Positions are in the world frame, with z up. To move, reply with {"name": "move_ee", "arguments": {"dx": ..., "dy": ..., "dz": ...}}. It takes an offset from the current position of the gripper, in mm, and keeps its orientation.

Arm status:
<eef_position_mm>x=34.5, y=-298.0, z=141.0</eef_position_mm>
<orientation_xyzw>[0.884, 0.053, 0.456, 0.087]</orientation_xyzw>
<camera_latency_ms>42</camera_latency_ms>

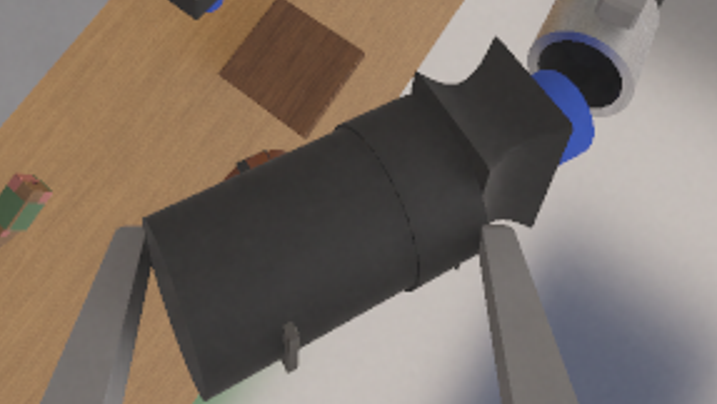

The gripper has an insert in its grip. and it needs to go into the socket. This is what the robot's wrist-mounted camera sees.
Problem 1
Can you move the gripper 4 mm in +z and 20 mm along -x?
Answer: {"name": "move_ee", "arguments": {"dx": -20.0, "dy": 0.0, "dz": 4.0}}
